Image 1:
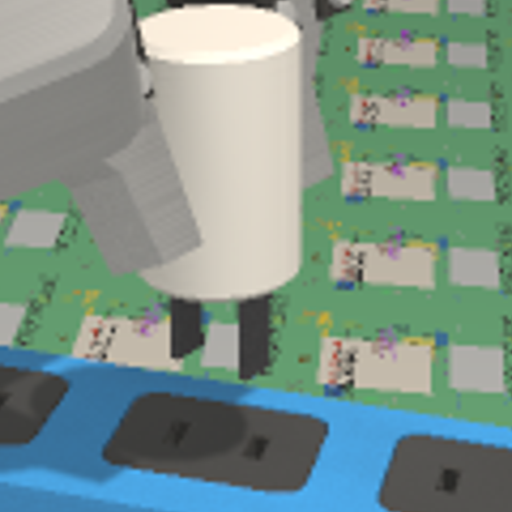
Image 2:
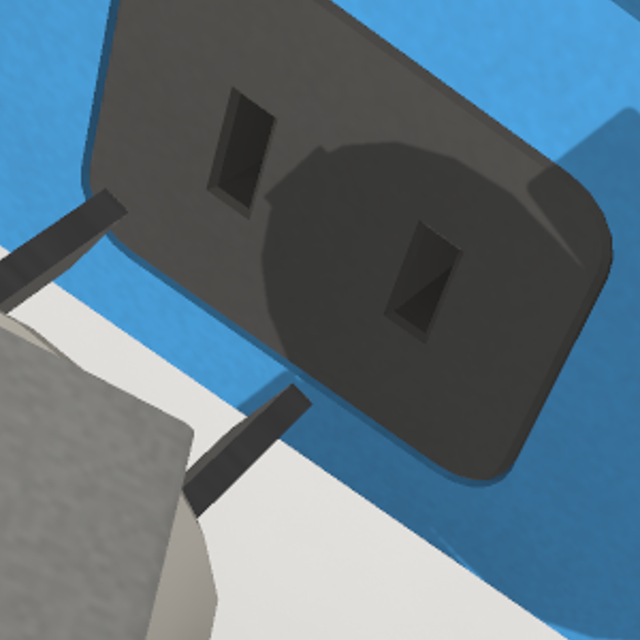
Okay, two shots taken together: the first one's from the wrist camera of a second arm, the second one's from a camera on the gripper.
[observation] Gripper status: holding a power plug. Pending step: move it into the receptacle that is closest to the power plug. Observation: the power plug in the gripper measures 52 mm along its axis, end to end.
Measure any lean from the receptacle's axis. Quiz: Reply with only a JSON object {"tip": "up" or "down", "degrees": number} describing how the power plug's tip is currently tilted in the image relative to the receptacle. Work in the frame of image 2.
{"tip": "up", "degrees": 4}
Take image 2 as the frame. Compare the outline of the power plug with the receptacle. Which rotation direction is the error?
Clockwise
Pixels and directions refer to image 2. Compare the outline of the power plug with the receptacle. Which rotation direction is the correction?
Counterclockwise
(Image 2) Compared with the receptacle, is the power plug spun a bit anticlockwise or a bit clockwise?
clockwise
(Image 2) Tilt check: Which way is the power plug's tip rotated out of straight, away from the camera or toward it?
The tip is rotated 2° away from the camera.
